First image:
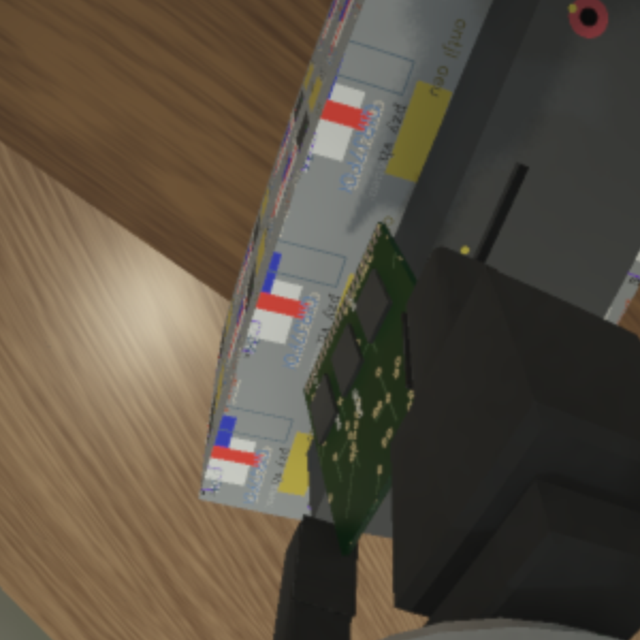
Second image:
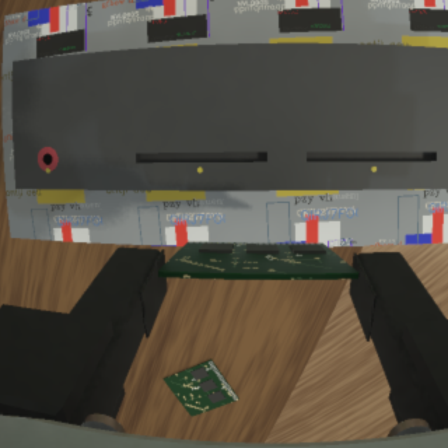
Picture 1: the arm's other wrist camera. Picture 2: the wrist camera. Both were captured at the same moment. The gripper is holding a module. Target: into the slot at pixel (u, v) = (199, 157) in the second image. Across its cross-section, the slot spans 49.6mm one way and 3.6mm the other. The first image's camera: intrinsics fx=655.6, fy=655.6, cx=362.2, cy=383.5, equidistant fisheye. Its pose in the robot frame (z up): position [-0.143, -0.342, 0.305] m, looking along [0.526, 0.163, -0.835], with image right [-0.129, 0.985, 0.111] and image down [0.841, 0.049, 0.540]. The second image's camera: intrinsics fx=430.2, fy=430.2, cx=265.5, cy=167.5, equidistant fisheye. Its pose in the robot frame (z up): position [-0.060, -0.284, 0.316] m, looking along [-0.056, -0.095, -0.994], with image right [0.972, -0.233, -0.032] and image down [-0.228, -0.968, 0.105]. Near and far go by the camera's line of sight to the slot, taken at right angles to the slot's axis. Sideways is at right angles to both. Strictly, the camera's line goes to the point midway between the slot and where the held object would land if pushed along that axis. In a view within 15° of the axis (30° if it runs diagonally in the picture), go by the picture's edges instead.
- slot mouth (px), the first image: [481, 255]
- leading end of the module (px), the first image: [340, 311]
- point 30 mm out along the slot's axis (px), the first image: [520, 309]
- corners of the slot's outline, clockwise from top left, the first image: [516, 161], [529, 167], [447, 341], [435, 338]
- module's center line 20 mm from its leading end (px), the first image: [358, 363]
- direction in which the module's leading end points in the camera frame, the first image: [-0.21, -0.62, 0.75]
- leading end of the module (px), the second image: [255, 244]
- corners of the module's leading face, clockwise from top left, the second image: [189, 241], [321, 242], [321, 247], [189, 245]
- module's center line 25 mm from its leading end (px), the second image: [256, 257]
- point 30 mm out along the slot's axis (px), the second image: [181, 165]
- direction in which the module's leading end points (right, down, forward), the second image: [-0.04, 0.03, 1.00]
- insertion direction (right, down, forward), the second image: [0.03, -0.11, 0.99]
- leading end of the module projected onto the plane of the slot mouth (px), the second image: [257, 237]
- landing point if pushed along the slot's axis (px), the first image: [337, 293]
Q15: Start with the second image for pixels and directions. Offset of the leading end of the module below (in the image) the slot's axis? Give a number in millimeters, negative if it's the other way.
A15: 29.8
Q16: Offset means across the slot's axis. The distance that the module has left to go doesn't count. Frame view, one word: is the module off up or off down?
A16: down
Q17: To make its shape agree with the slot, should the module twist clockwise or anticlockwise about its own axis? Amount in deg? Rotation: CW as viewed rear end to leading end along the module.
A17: 1 degree anticlockwise
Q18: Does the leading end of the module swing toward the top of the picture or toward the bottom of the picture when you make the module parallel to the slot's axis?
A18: up
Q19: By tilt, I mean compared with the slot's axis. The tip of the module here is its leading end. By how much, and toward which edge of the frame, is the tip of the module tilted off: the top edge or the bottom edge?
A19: 8° toward the bottom edge
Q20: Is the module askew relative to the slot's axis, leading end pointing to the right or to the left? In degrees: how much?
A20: 4 degrees left
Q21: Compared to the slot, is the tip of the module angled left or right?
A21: Left.
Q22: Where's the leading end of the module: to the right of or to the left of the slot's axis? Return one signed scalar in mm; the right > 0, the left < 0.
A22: 20.9
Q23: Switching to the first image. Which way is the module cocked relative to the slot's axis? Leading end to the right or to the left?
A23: left
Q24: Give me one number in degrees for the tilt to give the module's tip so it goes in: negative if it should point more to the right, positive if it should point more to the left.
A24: -3°
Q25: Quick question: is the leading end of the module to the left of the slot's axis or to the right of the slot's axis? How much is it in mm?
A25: 35.9 mm left
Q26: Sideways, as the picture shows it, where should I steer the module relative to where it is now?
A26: Further right
